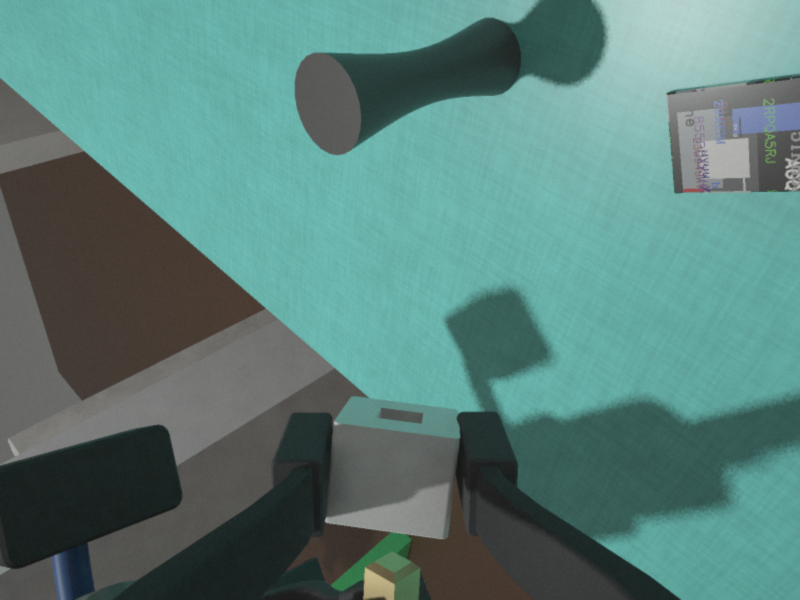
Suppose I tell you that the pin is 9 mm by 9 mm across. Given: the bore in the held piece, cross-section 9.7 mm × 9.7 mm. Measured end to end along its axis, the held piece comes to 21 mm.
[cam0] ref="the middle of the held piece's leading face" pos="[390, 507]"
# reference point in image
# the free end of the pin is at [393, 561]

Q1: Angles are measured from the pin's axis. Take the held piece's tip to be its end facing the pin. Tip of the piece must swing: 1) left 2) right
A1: 2
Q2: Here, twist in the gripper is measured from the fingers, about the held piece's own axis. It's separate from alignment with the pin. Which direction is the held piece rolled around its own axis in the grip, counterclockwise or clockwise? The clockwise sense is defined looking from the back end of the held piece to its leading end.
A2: Clockwise
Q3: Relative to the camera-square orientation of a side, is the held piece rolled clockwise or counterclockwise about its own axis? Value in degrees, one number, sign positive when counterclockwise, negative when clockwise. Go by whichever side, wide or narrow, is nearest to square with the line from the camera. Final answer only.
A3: -3
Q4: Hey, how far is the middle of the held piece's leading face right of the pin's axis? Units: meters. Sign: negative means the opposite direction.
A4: -0.0013
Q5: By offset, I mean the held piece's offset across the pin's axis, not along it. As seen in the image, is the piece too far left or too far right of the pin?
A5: Too far left
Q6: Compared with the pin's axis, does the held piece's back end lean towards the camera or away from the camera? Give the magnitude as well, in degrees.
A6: Away, 6°
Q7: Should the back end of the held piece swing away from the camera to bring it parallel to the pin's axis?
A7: No
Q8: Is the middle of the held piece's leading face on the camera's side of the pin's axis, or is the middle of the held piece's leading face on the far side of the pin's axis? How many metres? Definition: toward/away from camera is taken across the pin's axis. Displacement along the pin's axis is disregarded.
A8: Camera's side, 0.0014 m
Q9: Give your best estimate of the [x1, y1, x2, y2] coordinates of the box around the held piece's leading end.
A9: [322, 480, 447, 540]
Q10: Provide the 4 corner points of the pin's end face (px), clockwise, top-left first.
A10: [374, 561], [391, 551], [411, 561], [394, 572]
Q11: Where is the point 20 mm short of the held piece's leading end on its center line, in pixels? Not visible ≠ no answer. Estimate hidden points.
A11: [400, 419]
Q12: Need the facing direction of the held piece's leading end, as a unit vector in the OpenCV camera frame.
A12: [-0.11, 0.99, 0.07]
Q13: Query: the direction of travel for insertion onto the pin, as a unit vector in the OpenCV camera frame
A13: [-0.05, 0.98, 0.17]
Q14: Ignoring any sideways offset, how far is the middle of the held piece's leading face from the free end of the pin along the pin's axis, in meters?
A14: 0.0140 m
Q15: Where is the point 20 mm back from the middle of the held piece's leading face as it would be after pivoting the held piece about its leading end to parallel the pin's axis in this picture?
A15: [394, 421]
